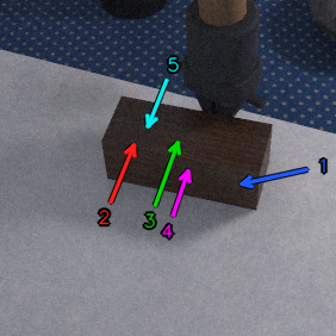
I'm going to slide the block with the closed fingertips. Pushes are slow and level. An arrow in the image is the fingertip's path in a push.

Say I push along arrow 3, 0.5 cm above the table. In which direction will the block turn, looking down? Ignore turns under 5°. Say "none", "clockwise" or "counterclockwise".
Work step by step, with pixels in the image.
The push goes from [155, 205] to [177, 143].
In the image, it goes mostly up.
The center of mass is at [187, 152]. Projected to the push's height, it's at [188, 167].
The push's line passes left of the center of mass.
Pushing up, left of the center of mass, turns it clockwise.
Answer: clockwise
